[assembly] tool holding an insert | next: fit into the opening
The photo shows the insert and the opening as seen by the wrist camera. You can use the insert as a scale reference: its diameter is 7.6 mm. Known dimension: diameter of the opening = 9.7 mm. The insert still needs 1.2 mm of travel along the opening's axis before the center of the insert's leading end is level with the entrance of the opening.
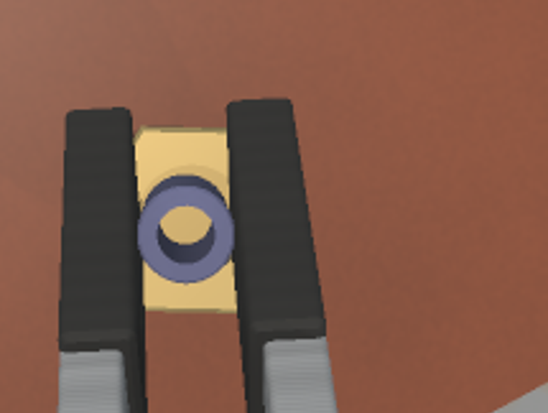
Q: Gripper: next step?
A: It's lined up and straight, so push it straight in.
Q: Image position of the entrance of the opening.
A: (191, 220)
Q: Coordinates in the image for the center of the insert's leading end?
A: (185, 217)
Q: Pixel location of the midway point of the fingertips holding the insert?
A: (182, 178)
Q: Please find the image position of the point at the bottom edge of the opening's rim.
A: (191, 276)
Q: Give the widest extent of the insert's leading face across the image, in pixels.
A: 88 px
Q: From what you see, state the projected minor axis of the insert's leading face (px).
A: 87 px
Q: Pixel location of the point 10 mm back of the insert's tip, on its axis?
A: (185, 229)
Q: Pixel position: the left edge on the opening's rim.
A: (136, 220)
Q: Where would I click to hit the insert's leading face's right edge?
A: (229, 217)
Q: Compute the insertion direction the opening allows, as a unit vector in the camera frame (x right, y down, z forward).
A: [0.01, 0.00, 1.00]
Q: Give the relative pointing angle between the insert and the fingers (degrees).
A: 38 deg
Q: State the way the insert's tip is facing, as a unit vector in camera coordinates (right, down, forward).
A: [0.01, 0.00, 1.00]
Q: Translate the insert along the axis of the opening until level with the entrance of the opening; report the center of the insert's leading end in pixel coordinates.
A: (185, 216)
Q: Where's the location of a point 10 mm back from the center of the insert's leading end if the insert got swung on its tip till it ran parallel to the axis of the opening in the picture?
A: (186, 229)
